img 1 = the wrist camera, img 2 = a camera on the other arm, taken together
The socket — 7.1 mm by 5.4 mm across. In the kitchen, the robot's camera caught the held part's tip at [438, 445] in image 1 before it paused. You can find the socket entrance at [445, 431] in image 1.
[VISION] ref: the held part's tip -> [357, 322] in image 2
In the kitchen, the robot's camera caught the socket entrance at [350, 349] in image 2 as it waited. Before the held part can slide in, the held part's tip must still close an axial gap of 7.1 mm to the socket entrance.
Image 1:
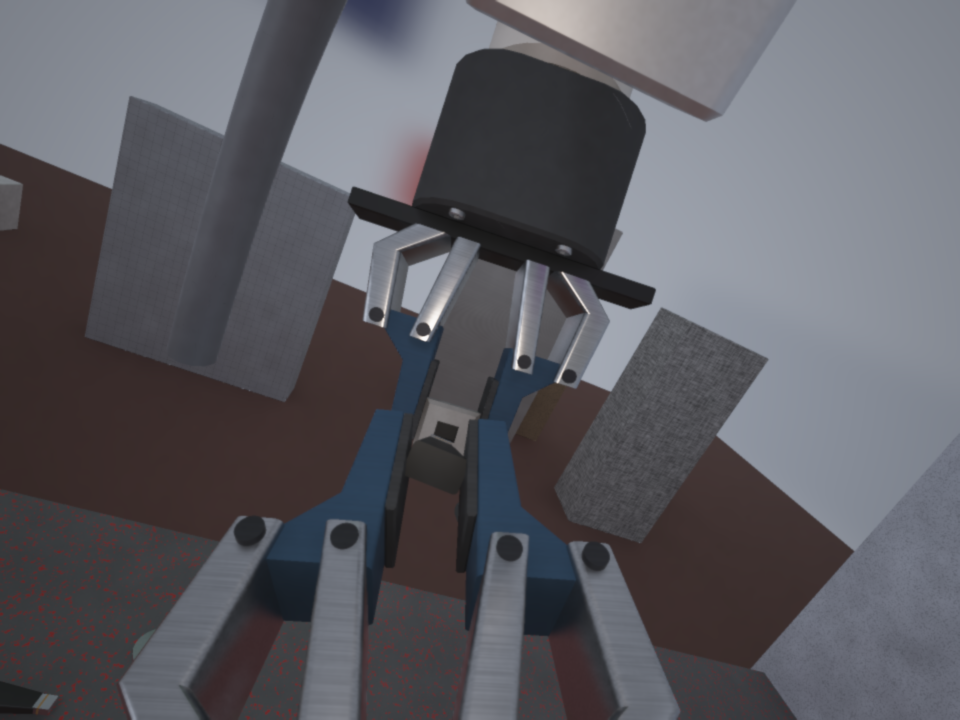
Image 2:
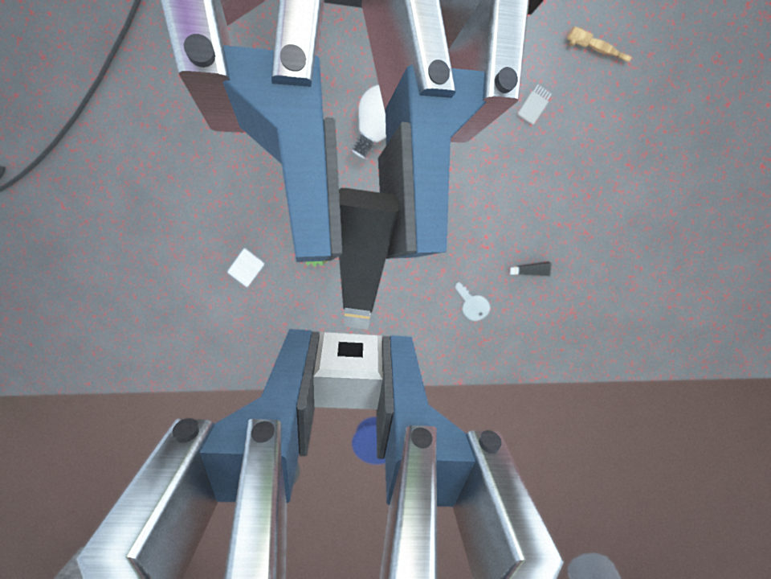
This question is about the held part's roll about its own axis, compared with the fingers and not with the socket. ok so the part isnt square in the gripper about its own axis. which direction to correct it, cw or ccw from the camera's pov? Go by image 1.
ccw
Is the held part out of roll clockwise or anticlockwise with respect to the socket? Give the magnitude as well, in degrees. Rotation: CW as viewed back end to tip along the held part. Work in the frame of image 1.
6° clockwise
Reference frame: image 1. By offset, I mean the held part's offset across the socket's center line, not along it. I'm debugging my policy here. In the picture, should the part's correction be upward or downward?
Upward
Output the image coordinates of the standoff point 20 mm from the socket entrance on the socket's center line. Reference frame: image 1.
[446, 439]
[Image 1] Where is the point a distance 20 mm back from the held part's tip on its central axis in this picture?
[437, 455]
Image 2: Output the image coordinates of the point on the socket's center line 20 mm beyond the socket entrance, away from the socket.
[354, 295]
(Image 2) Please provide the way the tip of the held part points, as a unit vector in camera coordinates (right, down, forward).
[-0.11, 0.76, 0.64]
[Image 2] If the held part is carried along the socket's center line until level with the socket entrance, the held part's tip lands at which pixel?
[355, 339]
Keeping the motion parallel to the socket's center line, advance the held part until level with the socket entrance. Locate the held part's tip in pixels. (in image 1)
[438, 442]
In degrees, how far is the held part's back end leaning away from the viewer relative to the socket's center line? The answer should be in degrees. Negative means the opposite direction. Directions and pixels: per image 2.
0
